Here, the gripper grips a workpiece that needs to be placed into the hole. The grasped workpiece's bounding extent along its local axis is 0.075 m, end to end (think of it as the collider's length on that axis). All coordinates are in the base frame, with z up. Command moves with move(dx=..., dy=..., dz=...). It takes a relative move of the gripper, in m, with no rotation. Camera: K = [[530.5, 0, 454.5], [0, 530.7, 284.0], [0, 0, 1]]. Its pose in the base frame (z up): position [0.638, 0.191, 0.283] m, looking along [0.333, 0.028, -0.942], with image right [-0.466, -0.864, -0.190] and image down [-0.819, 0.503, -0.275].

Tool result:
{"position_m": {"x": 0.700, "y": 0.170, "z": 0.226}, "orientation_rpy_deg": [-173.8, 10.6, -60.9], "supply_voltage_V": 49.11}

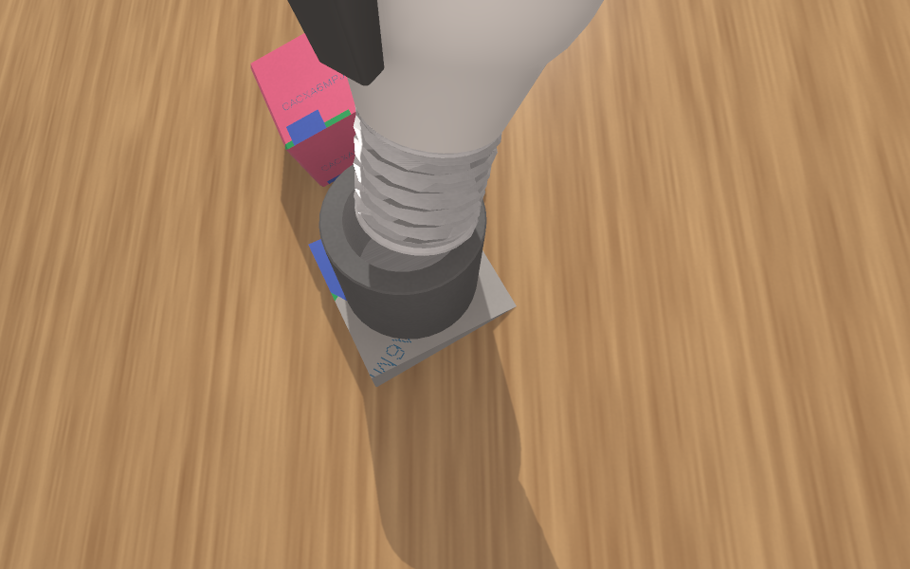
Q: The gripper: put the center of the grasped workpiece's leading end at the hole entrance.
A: move(dx=0.004, dy=0.003, dz=-0.006)
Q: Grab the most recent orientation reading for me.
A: [-173.8, 10.6, -60.9]
